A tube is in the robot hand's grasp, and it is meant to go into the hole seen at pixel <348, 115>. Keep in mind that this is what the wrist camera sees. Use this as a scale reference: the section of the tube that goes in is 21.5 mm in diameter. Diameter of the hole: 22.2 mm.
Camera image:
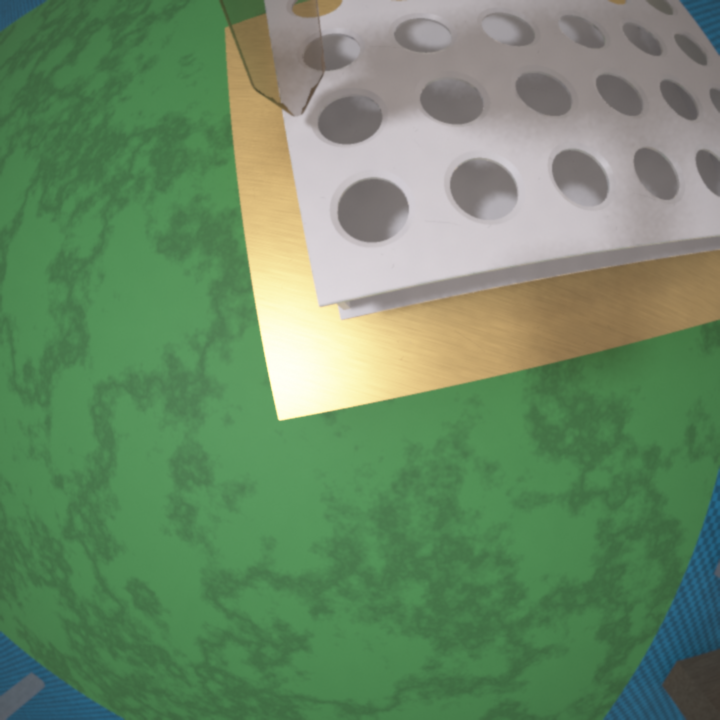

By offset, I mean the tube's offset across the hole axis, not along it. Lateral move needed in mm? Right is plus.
15 mm

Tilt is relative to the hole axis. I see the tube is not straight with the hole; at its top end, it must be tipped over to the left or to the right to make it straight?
It must be tipped to the left.

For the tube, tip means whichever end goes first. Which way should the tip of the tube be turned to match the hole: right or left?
Right
